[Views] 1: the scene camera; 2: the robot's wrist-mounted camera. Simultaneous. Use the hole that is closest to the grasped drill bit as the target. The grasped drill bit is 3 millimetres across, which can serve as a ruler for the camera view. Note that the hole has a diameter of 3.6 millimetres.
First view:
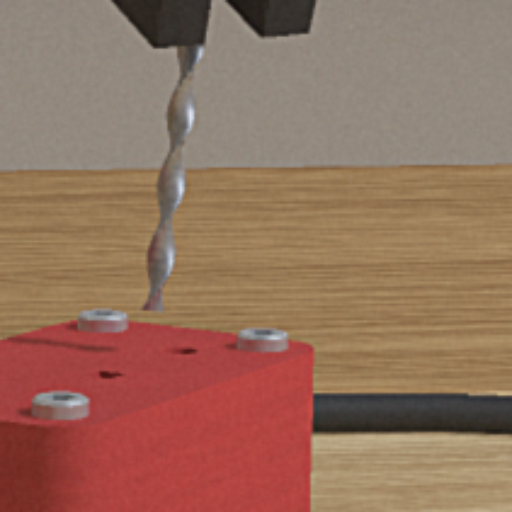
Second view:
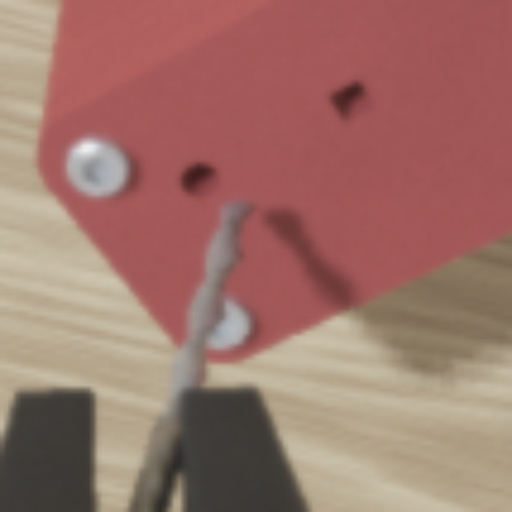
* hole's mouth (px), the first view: (180, 350)
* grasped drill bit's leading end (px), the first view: (153, 311)
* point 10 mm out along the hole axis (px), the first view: (182, 257)
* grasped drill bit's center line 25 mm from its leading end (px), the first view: (186, 75)
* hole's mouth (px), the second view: (200, 180)
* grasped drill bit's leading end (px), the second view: (239, 207)
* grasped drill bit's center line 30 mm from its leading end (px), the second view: (168, 444)
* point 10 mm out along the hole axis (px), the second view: (197, 246)
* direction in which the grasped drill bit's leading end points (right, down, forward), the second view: [0.21, -0.67, 0.71]
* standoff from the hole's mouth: 5 mm
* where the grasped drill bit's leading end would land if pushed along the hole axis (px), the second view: (240, 177)
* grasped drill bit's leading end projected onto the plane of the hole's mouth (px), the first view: (152, 354)

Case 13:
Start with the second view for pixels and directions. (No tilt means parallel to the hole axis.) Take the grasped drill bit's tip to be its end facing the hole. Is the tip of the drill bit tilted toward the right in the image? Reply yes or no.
yes

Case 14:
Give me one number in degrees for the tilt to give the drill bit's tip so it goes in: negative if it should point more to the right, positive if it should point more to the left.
+10°

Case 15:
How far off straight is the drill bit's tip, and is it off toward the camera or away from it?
3°, toward the camera

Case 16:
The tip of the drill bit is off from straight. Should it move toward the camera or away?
away
